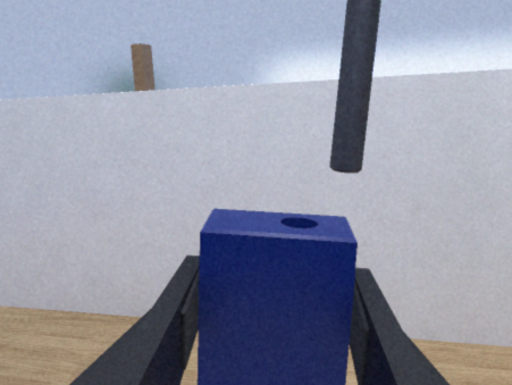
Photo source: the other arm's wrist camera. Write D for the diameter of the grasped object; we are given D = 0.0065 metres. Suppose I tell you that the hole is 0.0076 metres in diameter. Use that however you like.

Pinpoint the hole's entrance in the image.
[299, 222]
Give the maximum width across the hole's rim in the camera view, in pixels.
38
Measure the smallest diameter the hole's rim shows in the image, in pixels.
11
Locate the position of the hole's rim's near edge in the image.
[298, 228]
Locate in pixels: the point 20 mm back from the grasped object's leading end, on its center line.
[356, 72]
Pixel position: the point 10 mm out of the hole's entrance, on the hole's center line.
[302, 175]
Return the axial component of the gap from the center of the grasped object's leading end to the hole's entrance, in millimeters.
10.5
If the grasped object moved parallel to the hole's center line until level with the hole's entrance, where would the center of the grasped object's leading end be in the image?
[341, 220]
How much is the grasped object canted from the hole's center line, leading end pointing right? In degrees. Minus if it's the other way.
-2
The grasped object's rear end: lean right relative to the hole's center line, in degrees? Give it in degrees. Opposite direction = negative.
+2
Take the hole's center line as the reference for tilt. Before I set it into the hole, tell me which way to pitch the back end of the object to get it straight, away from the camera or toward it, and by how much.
Toward the camera by 3°
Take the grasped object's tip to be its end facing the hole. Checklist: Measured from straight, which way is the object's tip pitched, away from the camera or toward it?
The tip is pitched 3° toward the camera.
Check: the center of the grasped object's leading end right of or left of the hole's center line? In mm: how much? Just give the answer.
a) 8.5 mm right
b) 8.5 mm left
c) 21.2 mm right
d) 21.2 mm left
a
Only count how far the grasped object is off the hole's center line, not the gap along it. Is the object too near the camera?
No
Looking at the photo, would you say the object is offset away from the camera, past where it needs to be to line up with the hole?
Yes
